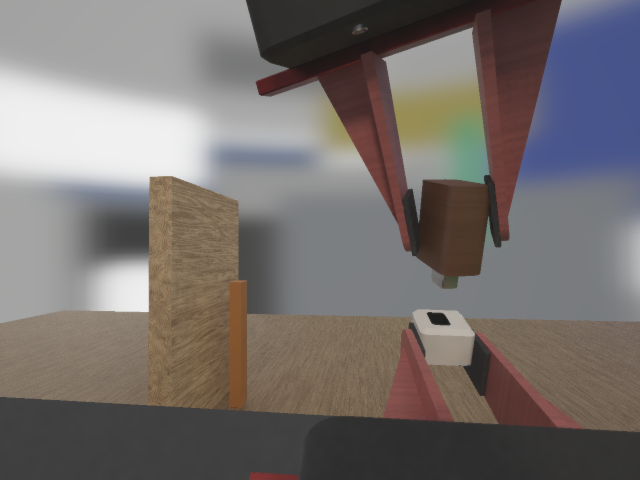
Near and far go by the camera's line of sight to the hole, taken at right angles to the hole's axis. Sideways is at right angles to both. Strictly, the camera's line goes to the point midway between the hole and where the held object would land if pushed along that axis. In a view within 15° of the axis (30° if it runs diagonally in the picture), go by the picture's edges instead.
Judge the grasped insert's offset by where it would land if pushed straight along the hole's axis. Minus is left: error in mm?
0.7 mm
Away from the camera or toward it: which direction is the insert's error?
Toward the camera.
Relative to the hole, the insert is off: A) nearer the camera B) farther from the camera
A
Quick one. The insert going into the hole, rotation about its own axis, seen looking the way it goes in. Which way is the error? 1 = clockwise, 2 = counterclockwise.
2
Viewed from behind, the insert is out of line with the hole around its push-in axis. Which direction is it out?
Counterclockwise
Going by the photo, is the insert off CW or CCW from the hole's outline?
It's off 13.0° CCW.
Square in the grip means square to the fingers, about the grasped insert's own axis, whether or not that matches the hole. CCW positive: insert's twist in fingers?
+30.7°
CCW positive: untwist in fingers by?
-30.7°
